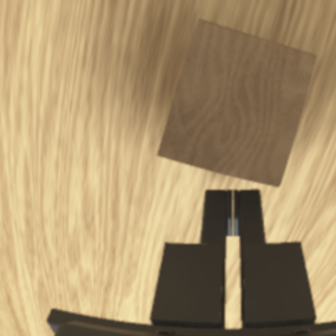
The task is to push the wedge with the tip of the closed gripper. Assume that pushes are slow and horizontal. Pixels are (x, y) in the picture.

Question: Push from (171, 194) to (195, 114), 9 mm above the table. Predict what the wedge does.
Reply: It slides, and turns clockwise by about 20° (seen from above).
